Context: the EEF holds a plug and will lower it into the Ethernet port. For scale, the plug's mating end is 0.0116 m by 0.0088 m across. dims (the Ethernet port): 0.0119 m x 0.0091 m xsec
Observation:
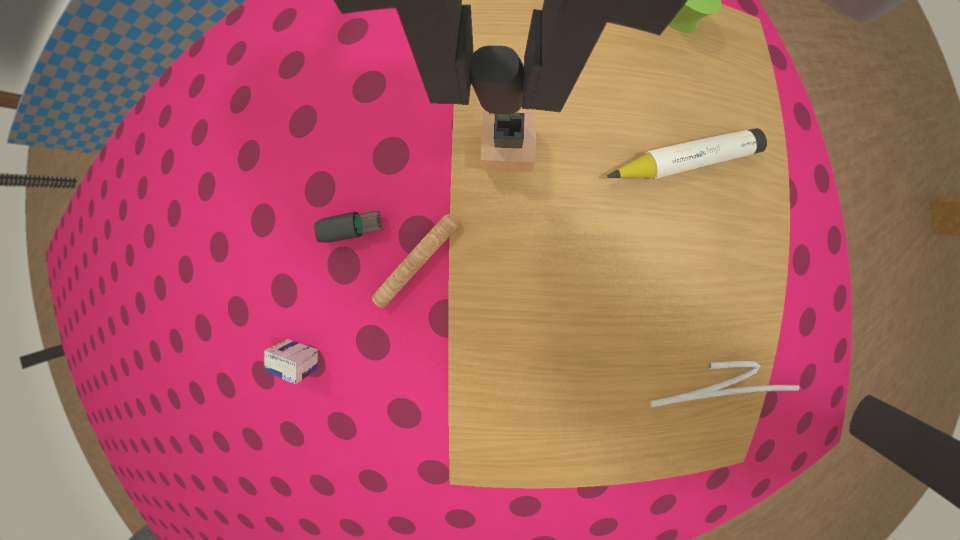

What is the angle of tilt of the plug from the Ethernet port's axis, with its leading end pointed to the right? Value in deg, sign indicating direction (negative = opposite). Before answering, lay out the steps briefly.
Leading end at [504, 108]
30 mm back along its center line: [498, 81]
If it were straight, that would be at [504, 75]
The difference has a component of 5.7 px to the left
At about 3.12 px/mm, that's 5.7 / 3.12 = 1.8 mm
Its rear end leans asin(1.8 / 30) = 3° that way, so its leading end points to the right
So: 3
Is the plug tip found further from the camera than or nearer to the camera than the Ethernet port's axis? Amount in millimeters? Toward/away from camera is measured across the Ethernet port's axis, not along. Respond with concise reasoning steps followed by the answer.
Leading end at [504, 108], Ethernet port at [509, 125]
Gap along the axis ≈ 25.9 mm
Pushed straight in, it lands at [504, 127]
Its miss has a component of 2.5 px nearer to the camera
Scale that way ≈ 1.93 px/mm
Offset = 2.5 / 1.93 = 1.3 mm
So: Nearer, 1.3 mm
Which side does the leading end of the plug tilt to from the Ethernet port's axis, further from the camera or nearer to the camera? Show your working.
Leading end at [504, 108]
30 mm back along its center line: [498, 81]
If it were straight, that would be at [504, 75]
The difference has a component of 5.3 px nearer to the camera
At about 2.65 px/mm, that's 5.3 / 2.65 = 2.0 mm
Its rear end leans asin(2.0 / 30) = 4° that way, so its leading end points further from the camera
So: Further
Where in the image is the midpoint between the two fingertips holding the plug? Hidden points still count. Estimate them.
[497, 80]
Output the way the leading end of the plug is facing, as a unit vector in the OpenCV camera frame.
[0.13, -0.16, 0.98]
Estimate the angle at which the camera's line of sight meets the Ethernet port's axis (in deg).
19°
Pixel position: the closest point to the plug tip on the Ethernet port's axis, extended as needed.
[509, 105]
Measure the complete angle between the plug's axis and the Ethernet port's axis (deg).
5°
